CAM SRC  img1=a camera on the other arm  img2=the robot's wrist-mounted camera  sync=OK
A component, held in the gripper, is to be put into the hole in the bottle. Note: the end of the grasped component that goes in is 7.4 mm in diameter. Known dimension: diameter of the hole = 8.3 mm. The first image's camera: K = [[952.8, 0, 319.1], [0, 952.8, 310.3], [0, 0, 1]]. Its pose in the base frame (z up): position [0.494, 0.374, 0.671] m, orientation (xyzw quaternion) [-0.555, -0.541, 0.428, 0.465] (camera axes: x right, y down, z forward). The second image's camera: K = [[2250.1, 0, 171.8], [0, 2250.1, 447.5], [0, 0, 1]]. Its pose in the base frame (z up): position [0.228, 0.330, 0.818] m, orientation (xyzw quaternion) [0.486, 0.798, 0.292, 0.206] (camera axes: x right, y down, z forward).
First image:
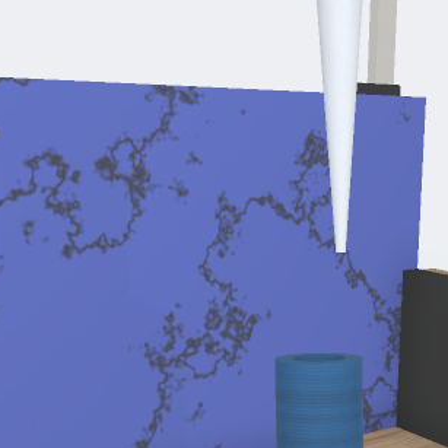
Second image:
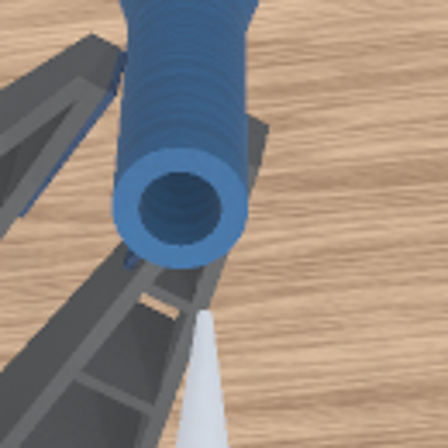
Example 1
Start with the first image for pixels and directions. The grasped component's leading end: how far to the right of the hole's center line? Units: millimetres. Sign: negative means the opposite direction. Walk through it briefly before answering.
Tip at (340,252), hole at (318,358)
Gap along the axis ≈ 16.4 mm
Pushed straight in, it lands at (342,358)
Its miss has a component of 23.3 px right
Scale that way ≈ 6.44 px/mm
Offset = 23.3 / 6.44 = 3.6 mm
Final answer: 3.6

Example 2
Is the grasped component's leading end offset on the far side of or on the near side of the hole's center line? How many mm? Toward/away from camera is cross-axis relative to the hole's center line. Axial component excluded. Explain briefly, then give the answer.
The first image: tip at (340,252), hole at (318,358)
The second image: tip at (204,316), hole at (180,209)
Let g be the gap along the axis, d the offset away from the first image's camera, and s the offset to the right in the first image
s ≈ 3.6 mm
In the first image it looks 16.2 mm out along the axis: 0.99 g + 0.13 d = 16.2
In the second image it looks 10.0 mm out along the axis: 0.47 g - 0.78 d + 0.41 s = 10.0
Solving: g = 16.5 mm, d = -1.0 mm
Final answer: near side, 1.0 mm

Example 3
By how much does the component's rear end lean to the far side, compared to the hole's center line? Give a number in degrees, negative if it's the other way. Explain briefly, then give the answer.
Tip at (340,252)
30 mm back along its center line: (339,52)
If it were straight, that would be at (338,53)
The difference has a component of 0.6 px to the near side
At about 1.28 px/mm, that's 0.6 / 1.28 = 0.5 mm
Its rear end leans asin(0.5 / 30) = 1° that way, so its tip points to the far side
Final answer: -1
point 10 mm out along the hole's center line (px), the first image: (317,294)
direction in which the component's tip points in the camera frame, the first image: [0.01, 1.00, 0.09]
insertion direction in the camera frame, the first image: [0.01, 1.00, 0.08]
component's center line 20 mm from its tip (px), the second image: (202,437)
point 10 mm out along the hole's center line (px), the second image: (178,258)
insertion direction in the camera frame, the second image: [0.02, -0.56, 0.83]
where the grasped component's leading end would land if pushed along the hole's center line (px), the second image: (206,232)
